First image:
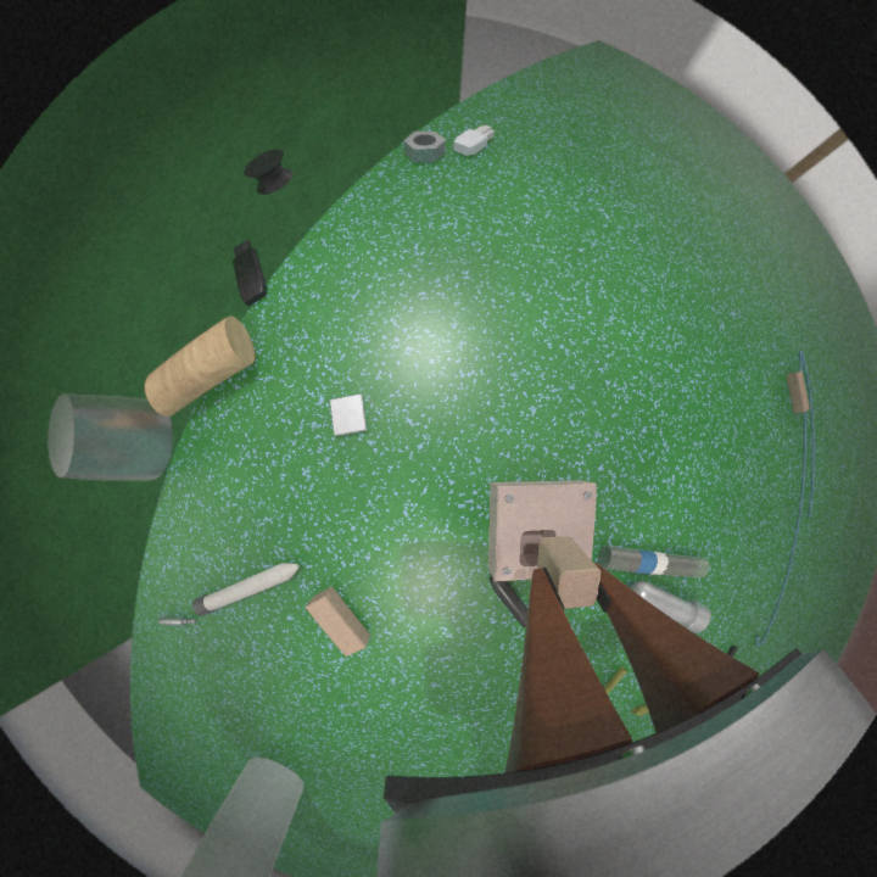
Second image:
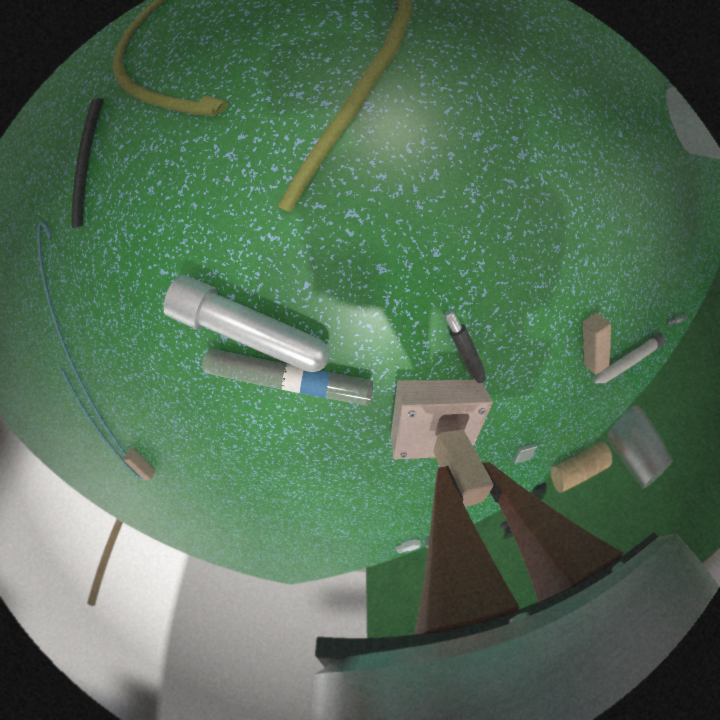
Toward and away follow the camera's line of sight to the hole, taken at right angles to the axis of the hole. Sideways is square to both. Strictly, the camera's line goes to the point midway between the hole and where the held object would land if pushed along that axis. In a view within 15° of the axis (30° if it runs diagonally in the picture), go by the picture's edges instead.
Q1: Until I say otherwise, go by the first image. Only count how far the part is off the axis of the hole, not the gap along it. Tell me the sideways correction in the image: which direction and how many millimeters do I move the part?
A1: Left, 4.6 mm
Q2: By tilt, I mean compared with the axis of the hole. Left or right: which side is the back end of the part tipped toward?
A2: Left
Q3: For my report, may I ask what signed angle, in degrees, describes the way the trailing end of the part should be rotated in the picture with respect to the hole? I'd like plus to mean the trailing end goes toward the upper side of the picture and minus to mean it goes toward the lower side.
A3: +4°
